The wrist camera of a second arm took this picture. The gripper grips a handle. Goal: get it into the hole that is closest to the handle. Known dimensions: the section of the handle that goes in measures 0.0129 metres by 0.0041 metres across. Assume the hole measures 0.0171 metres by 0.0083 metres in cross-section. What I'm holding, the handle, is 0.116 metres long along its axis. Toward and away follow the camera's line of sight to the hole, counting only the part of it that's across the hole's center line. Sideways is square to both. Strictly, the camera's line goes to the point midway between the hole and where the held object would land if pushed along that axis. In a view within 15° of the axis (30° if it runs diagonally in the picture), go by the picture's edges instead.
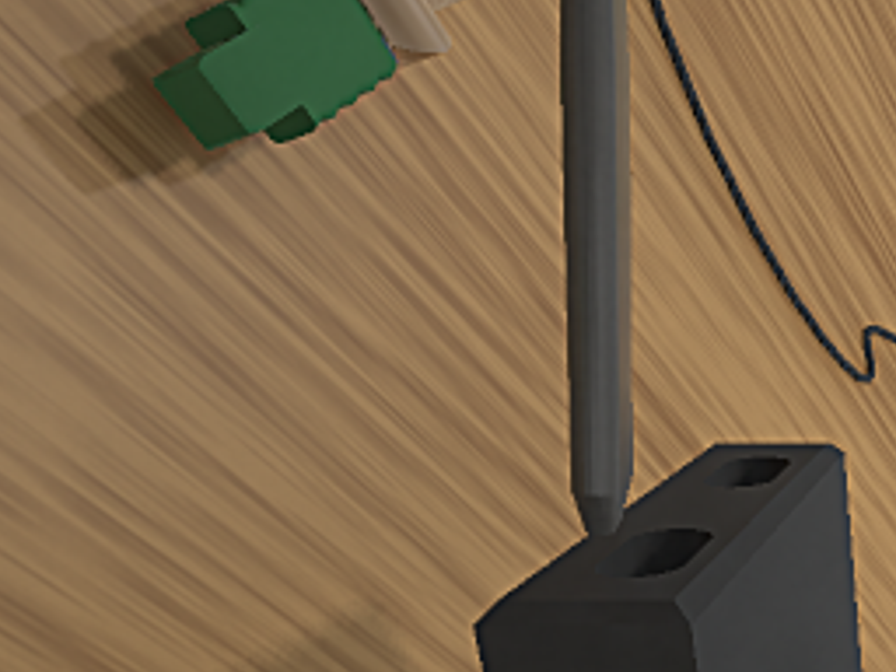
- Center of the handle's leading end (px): (603, 524)
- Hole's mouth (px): (656, 551)
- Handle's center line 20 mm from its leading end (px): (600, 293)
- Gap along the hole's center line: 4.3 mm
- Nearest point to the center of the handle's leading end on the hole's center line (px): (649, 507)
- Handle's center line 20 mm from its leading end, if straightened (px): (566, 292)
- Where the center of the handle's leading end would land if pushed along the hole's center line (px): (611, 570)

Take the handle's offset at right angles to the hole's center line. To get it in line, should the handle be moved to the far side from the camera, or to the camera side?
To the far side from the camera, 5.2 mm.

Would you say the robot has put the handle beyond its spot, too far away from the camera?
No

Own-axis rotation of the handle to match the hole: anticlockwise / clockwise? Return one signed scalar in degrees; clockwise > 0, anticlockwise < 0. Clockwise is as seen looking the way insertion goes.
12

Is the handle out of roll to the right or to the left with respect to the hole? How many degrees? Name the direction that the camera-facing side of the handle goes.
Right, 12°

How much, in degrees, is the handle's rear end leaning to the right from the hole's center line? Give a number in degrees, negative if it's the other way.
8

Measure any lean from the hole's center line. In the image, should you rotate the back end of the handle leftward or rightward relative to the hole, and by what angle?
Leftward, 8°
